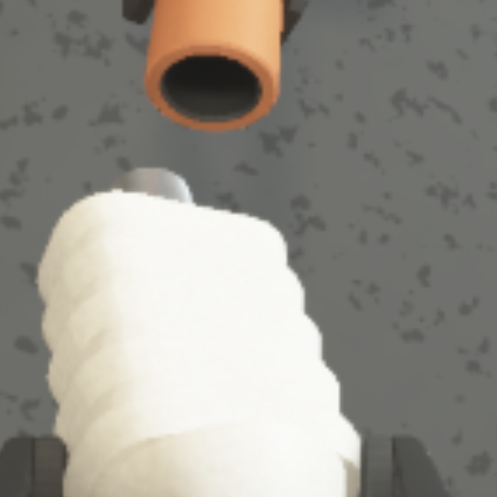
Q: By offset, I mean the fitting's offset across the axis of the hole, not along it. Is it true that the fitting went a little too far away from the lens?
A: Yes
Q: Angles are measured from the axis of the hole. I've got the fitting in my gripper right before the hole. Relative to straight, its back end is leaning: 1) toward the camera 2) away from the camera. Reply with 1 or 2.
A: 1
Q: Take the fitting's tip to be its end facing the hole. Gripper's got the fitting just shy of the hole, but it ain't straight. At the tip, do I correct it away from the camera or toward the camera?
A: Toward
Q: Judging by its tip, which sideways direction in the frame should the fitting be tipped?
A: Right
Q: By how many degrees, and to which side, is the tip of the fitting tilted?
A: 13° to the left
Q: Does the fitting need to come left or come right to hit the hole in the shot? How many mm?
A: Right, 5.7 mm
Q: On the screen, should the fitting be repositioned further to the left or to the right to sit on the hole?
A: It should be repositioned further to the right.
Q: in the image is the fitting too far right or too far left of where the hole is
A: too far left
